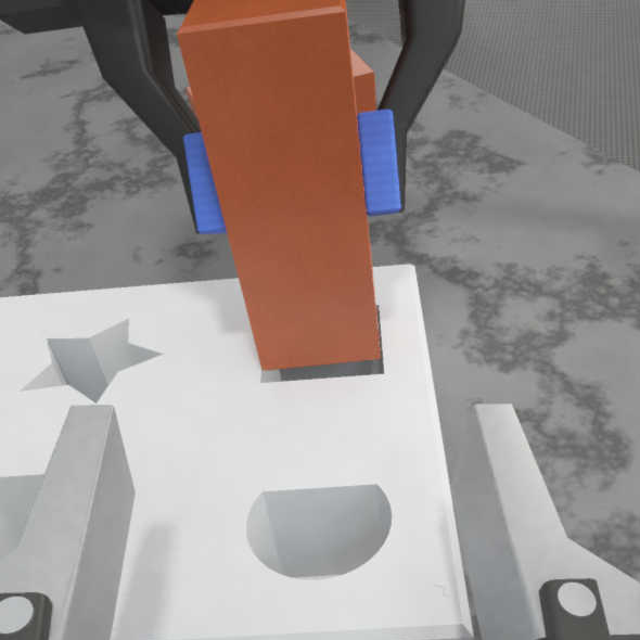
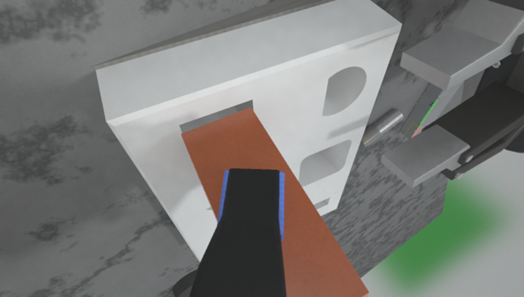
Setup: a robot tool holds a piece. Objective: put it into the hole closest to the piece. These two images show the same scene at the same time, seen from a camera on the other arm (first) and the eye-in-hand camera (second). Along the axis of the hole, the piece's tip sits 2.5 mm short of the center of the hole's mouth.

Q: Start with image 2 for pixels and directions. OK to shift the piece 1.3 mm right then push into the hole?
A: Yes. It's already straight, so go ahead.

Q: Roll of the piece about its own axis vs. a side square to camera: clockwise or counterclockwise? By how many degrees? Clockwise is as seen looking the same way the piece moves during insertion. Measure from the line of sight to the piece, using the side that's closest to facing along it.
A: 8° clockwise

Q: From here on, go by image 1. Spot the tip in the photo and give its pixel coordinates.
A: (321, 331)

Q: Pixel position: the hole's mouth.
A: (322, 341)

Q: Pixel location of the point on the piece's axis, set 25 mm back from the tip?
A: (308, 250)

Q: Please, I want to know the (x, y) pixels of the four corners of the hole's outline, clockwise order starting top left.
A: (268, 313), (378, 304), (384, 373), (259, 383)

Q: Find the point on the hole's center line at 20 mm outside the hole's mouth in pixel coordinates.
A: (314, 278)

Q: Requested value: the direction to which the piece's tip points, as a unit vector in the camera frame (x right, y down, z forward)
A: [0.11, 0.72, 0.69]

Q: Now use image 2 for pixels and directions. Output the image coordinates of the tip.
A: (221, 141)

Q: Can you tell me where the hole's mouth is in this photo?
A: (222, 136)

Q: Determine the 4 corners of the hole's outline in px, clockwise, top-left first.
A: (179, 125), (252, 99), (256, 145), (195, 168)

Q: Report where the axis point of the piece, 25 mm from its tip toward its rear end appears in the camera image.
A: (244, 185)

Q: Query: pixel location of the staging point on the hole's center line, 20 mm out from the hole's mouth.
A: (238, 169)

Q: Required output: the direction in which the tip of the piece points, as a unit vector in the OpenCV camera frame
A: [-0.44, -0.73, 0.53]

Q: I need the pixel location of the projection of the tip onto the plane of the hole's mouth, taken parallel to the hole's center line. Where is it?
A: (219, 137)

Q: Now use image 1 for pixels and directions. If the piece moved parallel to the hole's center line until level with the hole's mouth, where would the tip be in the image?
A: (322, 338)
